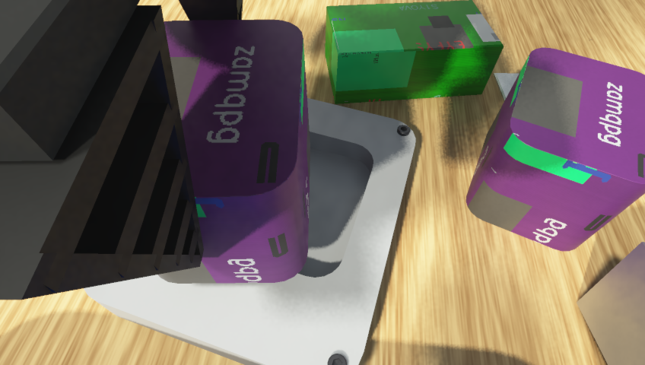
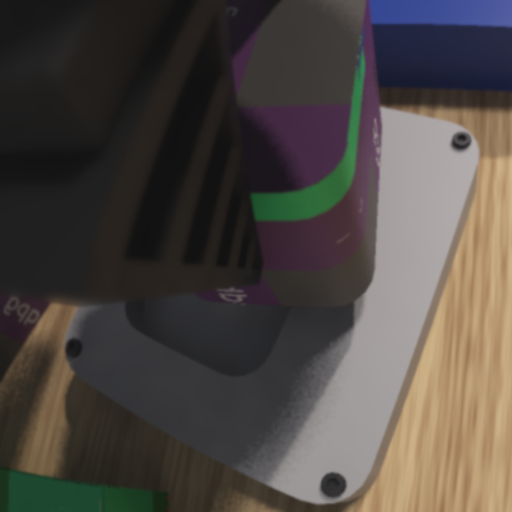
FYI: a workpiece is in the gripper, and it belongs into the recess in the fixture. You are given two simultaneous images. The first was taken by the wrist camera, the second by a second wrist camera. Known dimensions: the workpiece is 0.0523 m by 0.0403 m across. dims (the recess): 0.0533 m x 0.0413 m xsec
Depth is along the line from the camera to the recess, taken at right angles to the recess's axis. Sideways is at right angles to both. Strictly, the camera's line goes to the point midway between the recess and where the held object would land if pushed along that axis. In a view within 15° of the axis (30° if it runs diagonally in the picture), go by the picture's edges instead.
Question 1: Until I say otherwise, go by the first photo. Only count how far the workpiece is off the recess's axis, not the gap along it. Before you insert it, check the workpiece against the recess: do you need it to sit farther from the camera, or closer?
Farther
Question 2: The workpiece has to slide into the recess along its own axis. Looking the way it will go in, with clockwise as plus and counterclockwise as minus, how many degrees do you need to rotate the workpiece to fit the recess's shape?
+19°
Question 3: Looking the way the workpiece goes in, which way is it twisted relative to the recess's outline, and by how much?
Counterclockwise, 19°
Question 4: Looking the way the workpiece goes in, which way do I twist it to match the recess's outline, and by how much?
Clockwise, 19°
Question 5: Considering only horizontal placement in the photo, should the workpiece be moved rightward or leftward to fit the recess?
It should be moved rightward.
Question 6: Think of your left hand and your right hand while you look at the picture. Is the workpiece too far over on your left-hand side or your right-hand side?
It's too far over on the left-hand side.
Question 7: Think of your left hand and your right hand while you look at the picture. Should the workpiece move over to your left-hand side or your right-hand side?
It should move over to the right-hand side.
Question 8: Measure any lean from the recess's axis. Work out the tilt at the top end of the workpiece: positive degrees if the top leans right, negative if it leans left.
-2°
